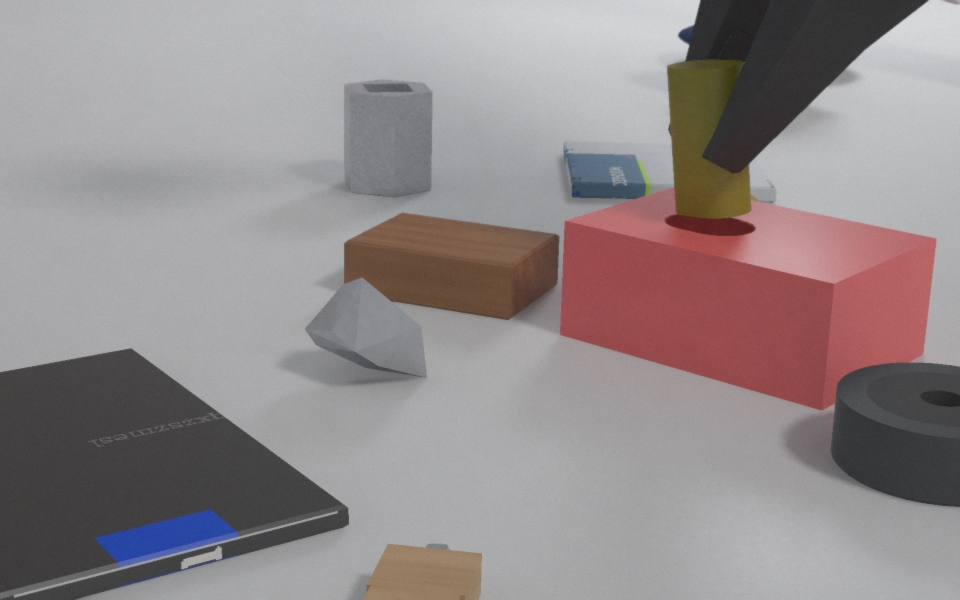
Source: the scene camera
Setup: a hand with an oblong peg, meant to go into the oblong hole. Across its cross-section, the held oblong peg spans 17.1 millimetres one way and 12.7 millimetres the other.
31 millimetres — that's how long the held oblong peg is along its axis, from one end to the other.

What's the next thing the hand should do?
Tilt the oblong peg's upper end 7° to the right, pivoting on its tip. Twist it 8° anticlockwise, as seen from its upper end. Move the oblong peg 3.9 mm toward the viewer. Then guide it straight in.
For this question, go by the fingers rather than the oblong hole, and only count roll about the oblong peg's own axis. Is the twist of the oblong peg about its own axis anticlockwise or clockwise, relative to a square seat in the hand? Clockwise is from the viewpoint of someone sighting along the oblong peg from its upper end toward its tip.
anticlockwise
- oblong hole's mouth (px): [709, 224]
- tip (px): [713, 210]
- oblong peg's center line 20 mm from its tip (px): [708, 117]
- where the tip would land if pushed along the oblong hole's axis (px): [712, 219]
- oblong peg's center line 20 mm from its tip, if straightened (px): [719, 118]
